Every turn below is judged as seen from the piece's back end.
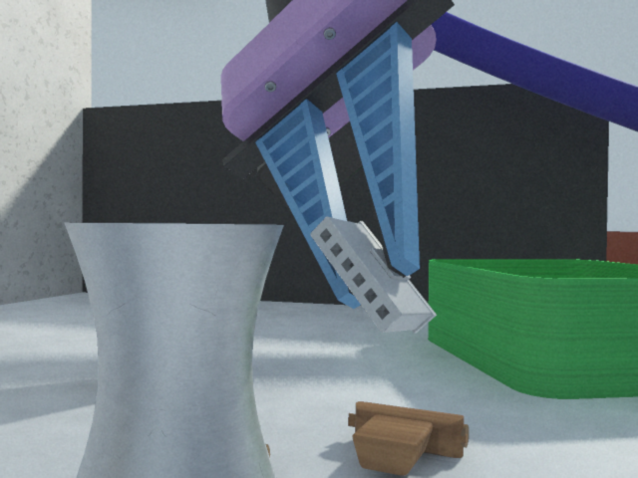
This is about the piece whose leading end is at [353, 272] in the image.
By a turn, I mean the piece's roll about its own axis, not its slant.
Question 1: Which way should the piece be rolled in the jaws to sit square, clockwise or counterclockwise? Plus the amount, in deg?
counterclockwise, 11.5°
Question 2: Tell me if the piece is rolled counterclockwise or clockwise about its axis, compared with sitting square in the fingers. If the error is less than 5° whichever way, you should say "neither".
clockwise
